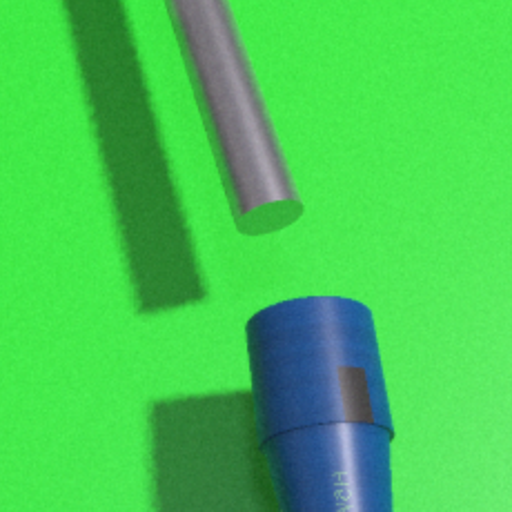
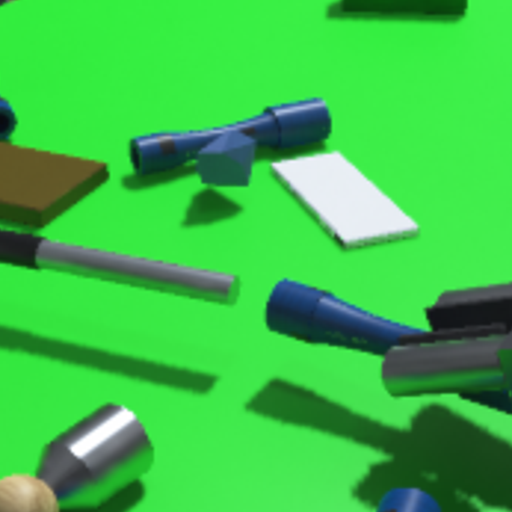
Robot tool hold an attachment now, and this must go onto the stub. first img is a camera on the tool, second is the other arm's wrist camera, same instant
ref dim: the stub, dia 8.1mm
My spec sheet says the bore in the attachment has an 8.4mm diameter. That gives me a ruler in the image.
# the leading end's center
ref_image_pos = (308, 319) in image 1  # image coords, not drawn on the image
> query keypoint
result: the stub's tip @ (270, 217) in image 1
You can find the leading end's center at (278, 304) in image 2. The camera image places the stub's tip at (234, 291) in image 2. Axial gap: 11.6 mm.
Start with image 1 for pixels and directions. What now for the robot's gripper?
Tilt the attachment's rear end 10° right, pivoting on its leading end. Move the attachment 2.0 mm toward the camera. Then slide it straight on.
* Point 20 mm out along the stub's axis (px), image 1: (329, 392)
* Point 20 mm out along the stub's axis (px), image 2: (309, 305)
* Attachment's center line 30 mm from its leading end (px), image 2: (385, 338)
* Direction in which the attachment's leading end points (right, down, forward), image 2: [-0.80, -0.28, 0.53]
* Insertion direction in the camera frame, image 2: [-0.89, -0.20, 0.40]
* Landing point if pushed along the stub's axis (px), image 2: (235, 296)
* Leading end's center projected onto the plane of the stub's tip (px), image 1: (275, 223)
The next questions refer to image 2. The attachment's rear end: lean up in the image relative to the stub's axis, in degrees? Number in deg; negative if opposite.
-5
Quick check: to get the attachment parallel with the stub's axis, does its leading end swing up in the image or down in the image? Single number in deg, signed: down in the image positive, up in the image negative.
5
